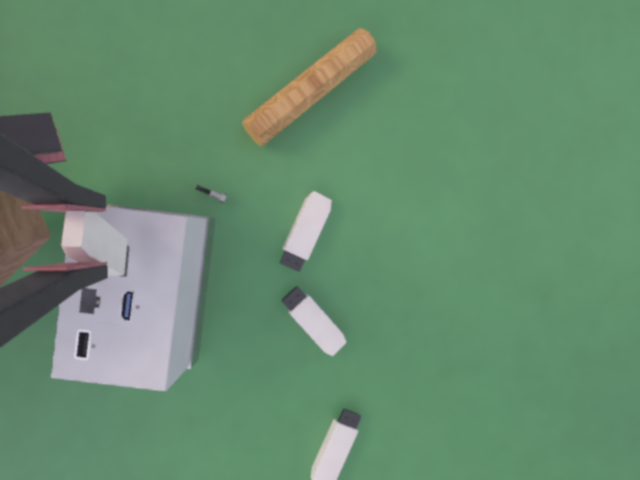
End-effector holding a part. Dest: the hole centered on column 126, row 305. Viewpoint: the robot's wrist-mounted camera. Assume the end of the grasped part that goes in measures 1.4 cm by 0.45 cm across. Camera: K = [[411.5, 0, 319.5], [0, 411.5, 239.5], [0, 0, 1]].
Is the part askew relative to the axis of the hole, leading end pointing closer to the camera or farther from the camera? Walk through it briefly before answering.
Leading end at [123, 261]
50 mm back along its center line: [73, 228]
If it were straight, that would be at [54, 272]
The difference has a component of 26.9 px closer to the camera
At about 2.99 px/mm, that's 26.9 / 2.99 = 9.0 mm
Its rear end leans asin(9.0 / 50) = 10° that way, so its leading end points farther from the camera
Answer: farther
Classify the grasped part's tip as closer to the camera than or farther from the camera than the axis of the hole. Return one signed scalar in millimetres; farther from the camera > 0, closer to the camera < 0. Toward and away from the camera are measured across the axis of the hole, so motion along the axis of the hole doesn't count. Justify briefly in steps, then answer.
Leading end at [123, 261], hole at [126, 305]
Gap along the axis ≈ 10.9 mm
Pushed straight in, it lands at [133, 260]
Its miss has a component of 19.5 px closer to the camera
Scale that way ≈ 2.09 px/mm
Offset = 19.5 / 2.09 = 9.3 mm
Answer: -9.3
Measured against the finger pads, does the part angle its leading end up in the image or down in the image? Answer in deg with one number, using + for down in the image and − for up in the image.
17
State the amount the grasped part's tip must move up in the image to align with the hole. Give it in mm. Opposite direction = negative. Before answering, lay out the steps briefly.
Leading end at [123, 261], hole at [126, 305]
Gap along the axis ≈ 10.9 mm
Pushed straight in, it lands at [133, 260]
Its miss has a component of 42.1 px up in the image
Scale that way ≈ 2.08 px/mm
Offset = 42.1 / 2.08 = 20.2 mm
Answer: -20.2
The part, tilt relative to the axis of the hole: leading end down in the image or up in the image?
down
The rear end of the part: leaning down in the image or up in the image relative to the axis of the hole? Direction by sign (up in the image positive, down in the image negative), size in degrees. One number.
15
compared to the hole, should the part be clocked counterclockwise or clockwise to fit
clockwise
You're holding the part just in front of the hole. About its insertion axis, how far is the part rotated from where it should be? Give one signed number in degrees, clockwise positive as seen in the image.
-8°
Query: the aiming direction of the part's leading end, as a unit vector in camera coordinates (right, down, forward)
[-0.12, 0.27, 0.95]
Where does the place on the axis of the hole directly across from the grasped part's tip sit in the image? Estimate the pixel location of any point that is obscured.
[116, 310]
